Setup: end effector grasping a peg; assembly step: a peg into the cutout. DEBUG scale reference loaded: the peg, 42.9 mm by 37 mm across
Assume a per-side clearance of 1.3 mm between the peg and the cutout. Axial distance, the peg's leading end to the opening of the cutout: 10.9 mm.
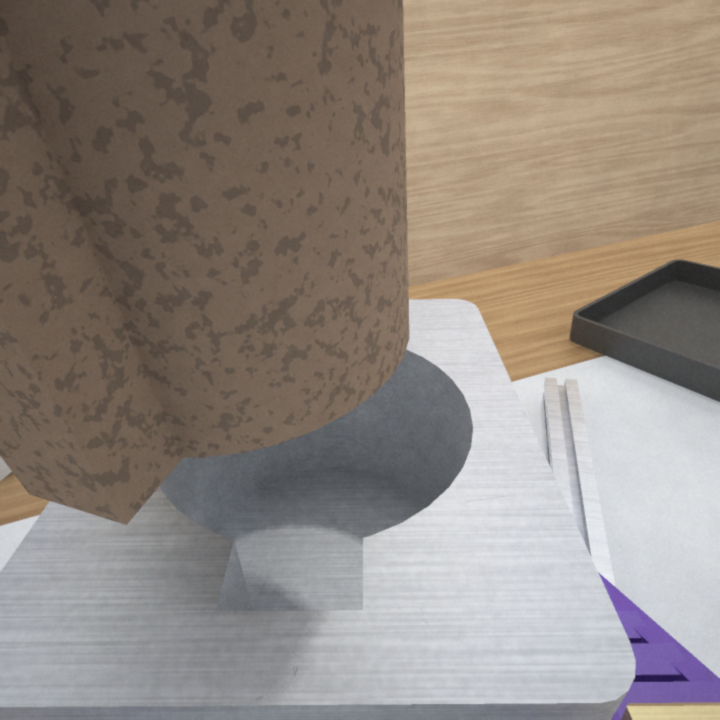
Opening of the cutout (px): [314, 412]
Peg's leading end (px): [247, 343]
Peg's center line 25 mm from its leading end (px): [182, 95]
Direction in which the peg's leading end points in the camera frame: [0.08, 0.81, 0.58]
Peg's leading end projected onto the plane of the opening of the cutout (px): [260, 417]
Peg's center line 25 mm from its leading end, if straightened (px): [202, 92]
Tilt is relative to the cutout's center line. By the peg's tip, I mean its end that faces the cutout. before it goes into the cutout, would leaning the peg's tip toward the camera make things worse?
no
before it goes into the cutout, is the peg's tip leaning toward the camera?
no
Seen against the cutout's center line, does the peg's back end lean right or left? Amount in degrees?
Left, 3.6 deg
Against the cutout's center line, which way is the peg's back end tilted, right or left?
Left
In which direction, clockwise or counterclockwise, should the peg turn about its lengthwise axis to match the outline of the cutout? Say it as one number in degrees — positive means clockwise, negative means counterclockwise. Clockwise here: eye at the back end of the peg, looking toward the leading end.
-19.6
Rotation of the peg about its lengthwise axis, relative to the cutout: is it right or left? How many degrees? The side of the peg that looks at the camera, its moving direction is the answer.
Left, 19.6 deg
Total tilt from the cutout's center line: 4.3 deg
